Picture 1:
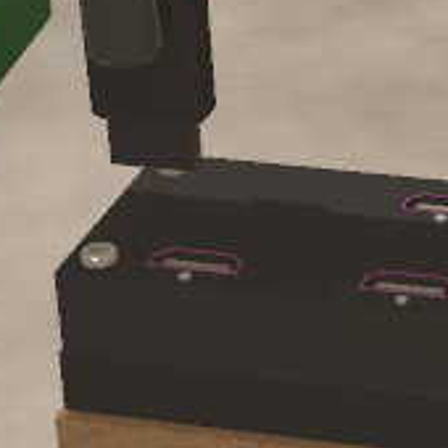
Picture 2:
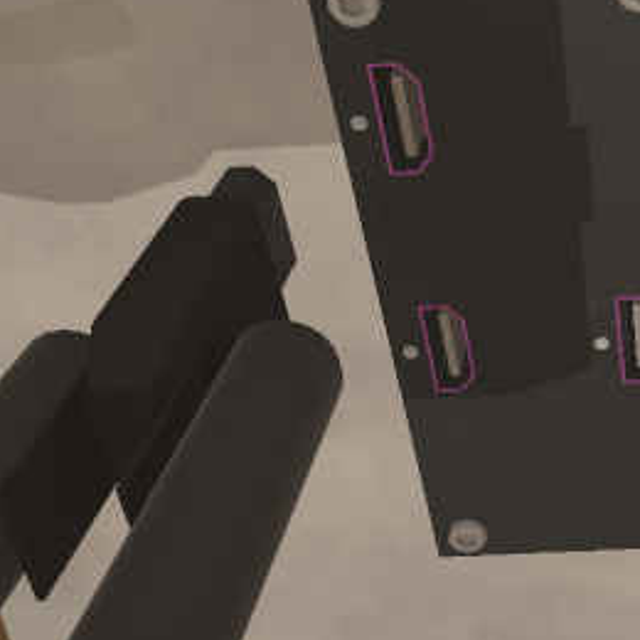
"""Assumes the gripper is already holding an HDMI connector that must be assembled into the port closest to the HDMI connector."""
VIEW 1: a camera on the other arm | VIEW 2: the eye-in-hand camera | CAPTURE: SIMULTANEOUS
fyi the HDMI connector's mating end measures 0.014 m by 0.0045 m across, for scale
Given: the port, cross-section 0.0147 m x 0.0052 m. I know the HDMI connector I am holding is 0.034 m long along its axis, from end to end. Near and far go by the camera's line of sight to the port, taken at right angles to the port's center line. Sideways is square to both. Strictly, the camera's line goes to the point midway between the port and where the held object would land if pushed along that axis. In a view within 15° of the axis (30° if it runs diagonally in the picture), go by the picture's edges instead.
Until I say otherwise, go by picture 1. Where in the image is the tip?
(159, 162)
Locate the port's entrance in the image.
(196, 260)
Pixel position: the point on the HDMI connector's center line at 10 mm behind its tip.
(153, 105)
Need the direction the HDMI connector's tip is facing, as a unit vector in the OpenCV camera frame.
[-0.01, 0.91, 0.40]
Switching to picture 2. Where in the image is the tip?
(266, 221)
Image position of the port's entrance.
(402, 120)
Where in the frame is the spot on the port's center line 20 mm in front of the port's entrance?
(369, 206)
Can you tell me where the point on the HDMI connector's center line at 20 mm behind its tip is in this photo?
(198, 340)
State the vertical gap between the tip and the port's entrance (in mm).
23.5
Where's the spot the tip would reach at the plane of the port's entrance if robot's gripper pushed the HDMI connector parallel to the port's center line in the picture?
(320, 118)
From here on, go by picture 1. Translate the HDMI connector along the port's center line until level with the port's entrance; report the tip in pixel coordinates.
(169, 291)
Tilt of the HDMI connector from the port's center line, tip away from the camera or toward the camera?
away
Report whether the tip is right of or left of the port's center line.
left
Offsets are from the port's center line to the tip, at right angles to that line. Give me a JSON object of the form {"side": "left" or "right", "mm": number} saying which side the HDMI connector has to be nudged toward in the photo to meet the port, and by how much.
{"side": "right", "mm": 4.7}
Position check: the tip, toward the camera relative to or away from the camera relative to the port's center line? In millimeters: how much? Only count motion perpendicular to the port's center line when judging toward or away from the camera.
9.0 mm toward
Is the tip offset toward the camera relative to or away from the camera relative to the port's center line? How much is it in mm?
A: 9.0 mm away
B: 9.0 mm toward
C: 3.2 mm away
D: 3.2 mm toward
B
